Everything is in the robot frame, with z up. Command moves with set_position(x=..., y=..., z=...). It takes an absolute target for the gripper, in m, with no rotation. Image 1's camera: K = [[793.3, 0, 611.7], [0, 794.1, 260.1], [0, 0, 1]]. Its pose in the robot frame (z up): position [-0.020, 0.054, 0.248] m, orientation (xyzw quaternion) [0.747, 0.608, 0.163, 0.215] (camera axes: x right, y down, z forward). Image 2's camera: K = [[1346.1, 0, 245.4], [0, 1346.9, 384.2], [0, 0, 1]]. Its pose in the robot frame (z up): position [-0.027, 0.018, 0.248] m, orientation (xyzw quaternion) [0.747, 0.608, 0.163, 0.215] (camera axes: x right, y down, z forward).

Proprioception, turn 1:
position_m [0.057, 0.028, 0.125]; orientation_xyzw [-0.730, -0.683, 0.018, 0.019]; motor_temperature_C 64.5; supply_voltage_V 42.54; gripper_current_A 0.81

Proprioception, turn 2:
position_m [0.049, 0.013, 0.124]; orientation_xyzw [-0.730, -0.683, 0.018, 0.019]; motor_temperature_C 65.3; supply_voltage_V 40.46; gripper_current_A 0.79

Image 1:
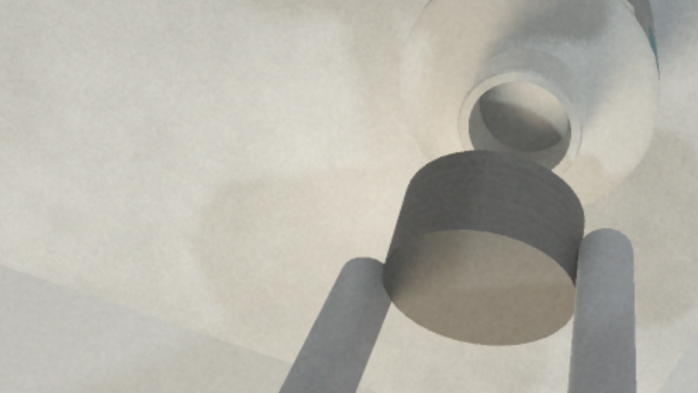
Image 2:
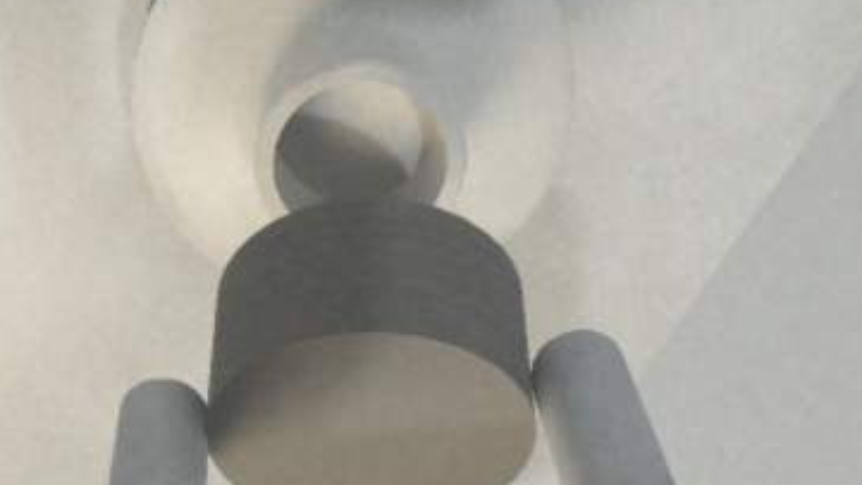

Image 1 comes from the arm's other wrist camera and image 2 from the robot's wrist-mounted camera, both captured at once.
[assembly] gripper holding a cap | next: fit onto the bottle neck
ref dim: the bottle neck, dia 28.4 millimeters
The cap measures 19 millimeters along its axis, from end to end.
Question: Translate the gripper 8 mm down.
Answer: set_position(x=0.049, y=0.013, z=0.116)

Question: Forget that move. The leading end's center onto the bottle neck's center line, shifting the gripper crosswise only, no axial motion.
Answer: set_position(x=0.046, y=0.014, z=0.124)

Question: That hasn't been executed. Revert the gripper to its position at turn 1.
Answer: set_position(x=0.057, y=0.028, z=0.125)
